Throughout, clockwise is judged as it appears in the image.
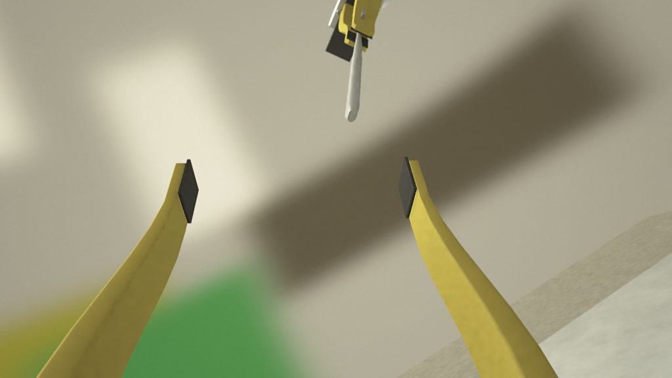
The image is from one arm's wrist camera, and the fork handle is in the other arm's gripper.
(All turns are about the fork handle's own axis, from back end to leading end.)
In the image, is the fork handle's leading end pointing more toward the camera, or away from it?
Toward
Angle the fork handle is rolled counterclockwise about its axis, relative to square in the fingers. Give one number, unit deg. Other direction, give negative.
9
